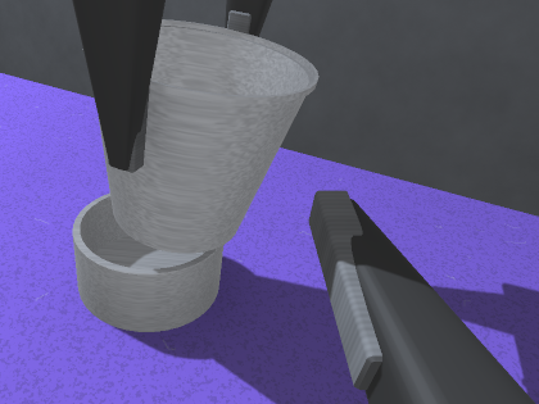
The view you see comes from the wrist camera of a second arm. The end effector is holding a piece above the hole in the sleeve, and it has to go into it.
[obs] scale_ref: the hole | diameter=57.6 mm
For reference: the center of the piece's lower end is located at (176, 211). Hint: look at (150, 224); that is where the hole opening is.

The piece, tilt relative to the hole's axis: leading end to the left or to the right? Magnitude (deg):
5.3 degrees left
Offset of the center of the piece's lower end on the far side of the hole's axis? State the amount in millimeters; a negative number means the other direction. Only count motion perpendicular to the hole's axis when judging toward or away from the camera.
-4.7
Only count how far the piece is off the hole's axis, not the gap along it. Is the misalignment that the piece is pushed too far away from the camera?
No
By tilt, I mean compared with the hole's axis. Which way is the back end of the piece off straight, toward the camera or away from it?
Toward the camera, by 2.5°.
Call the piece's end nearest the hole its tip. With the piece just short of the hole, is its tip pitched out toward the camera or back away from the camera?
Back away from the camera
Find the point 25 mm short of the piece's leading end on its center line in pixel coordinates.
(185, 157)
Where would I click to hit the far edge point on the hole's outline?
(152, 189)
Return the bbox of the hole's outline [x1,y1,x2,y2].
[80, 189, 217, 268]
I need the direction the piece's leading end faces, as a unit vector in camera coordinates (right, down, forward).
[-0.15, 0.82, 0.55]
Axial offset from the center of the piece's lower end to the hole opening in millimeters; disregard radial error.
9.8 mm
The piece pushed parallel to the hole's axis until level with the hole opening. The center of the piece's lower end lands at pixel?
(176, 231)
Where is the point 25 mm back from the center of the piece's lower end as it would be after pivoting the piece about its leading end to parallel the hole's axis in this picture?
(179, 155)
